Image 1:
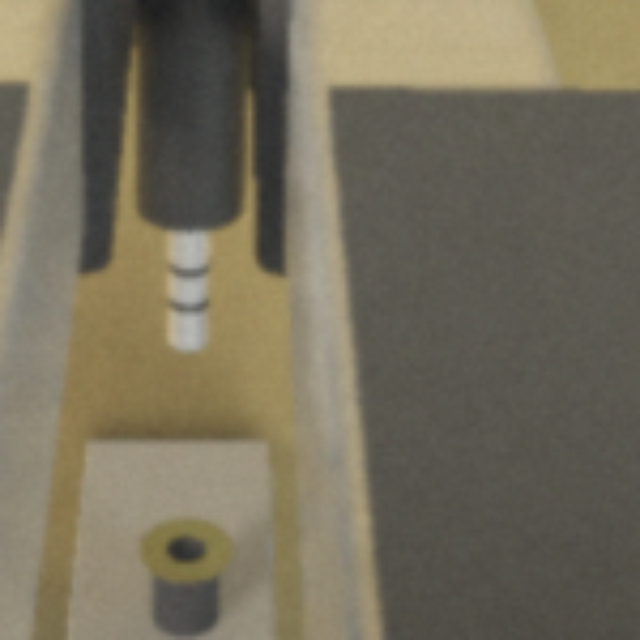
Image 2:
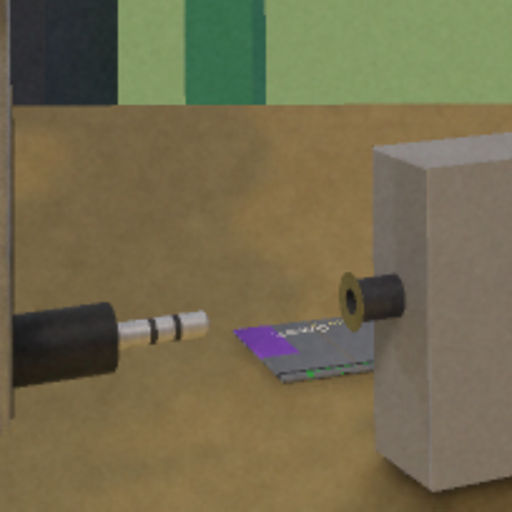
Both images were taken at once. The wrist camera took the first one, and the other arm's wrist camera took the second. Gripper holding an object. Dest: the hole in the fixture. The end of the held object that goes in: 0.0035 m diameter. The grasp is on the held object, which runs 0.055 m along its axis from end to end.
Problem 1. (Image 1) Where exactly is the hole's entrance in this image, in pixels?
(186, 549)
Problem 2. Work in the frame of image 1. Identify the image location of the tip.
(188, 343)
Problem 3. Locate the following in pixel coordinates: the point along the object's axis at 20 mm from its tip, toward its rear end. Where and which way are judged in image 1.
(191, 141)
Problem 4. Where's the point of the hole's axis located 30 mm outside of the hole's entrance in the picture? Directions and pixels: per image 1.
(189, 266)
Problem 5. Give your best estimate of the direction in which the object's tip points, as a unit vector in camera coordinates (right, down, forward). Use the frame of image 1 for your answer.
[-0.02, 0.93, 0.36]
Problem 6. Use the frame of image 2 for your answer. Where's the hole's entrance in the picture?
(351, 301)
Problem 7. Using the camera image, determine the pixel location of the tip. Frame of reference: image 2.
(206, 323)
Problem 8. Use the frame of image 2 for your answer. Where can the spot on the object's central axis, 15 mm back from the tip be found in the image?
(102, 338)
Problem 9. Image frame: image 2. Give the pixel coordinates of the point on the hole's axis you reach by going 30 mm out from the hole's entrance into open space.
(152, 330)
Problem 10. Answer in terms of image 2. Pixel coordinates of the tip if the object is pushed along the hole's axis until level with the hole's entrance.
(351, 302)
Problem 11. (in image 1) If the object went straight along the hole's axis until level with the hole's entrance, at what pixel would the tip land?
(186, 549)
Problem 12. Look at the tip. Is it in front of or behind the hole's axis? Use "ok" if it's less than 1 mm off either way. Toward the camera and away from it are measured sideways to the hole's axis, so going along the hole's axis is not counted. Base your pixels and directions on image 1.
ok
